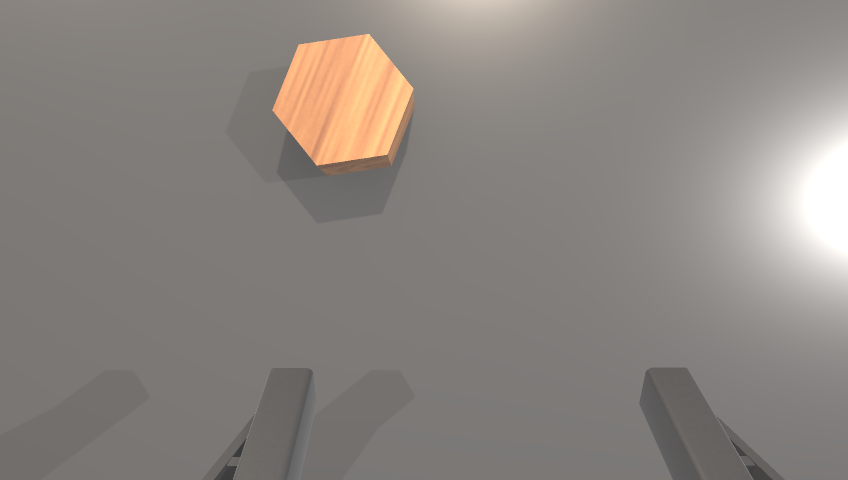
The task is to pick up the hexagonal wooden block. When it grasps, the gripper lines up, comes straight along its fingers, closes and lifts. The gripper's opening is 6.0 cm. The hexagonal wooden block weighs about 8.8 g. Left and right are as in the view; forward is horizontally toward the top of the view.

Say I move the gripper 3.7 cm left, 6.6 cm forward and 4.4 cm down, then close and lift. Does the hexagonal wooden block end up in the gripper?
Yes.

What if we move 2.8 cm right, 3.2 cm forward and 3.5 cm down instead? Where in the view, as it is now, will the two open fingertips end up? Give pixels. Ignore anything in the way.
(455, 226) and (703, 226)
